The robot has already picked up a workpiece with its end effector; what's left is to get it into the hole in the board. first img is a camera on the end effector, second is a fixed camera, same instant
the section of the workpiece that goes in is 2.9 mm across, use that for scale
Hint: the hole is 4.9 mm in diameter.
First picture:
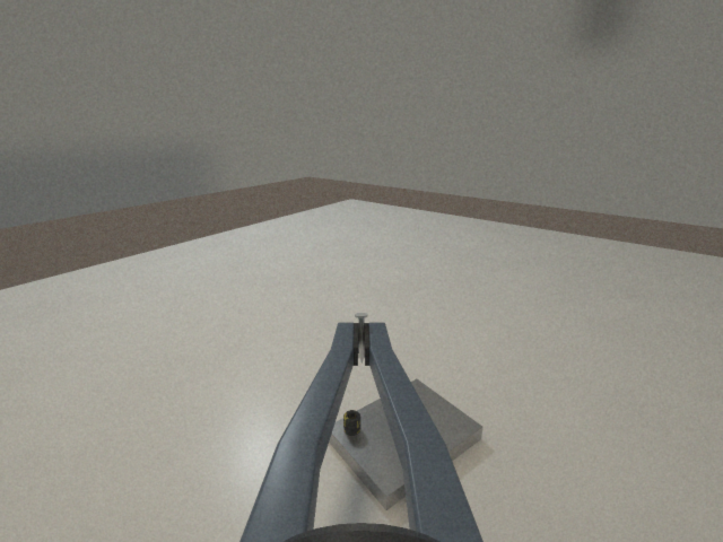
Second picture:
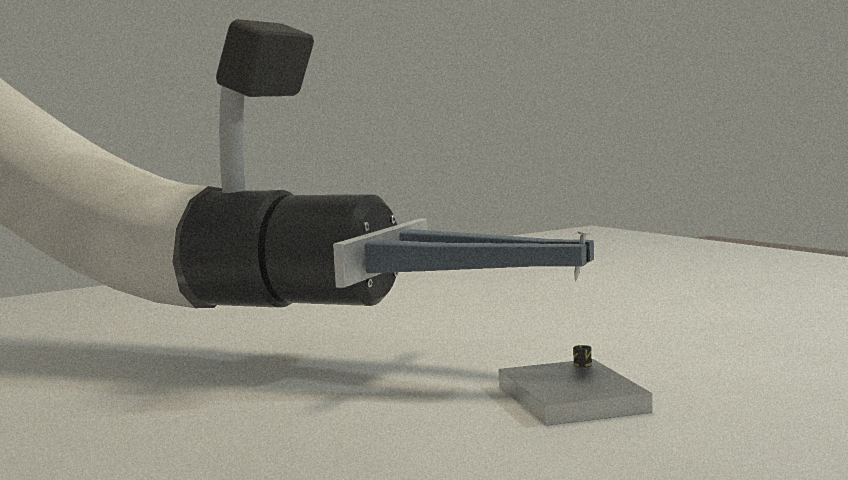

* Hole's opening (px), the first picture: (352, 415)
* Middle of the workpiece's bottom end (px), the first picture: (361, 363)
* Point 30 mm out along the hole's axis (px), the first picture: (351, 371)
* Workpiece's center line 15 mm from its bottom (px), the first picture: (361, 336)
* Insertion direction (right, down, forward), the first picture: [0.00, 0.93, 0.38]
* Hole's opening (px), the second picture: (582, 346)
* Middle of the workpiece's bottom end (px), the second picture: (575, 281)
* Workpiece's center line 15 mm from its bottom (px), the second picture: (580, 253)
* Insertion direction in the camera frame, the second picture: [0.05, 0.99, 0.13]
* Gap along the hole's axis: 35.8 mm
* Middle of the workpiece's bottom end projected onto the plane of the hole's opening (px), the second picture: (577, 349)
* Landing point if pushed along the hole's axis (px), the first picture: (361, 417)
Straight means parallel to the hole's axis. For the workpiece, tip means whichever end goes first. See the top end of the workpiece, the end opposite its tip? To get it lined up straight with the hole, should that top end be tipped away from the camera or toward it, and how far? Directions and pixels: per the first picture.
Toward the camera, 11 degrees.
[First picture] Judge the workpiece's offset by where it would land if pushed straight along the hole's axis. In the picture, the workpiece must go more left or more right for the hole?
More left
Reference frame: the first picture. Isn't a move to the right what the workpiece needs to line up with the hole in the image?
No
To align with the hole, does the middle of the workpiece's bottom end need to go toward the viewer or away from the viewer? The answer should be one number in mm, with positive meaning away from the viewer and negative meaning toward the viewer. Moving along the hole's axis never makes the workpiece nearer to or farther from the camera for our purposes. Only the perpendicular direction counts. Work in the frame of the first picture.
1.2
